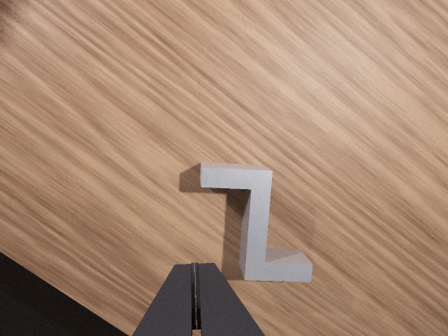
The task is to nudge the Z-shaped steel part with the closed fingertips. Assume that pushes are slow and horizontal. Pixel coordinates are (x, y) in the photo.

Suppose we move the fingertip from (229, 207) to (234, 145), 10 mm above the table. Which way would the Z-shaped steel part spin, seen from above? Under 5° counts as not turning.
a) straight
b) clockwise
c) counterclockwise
b
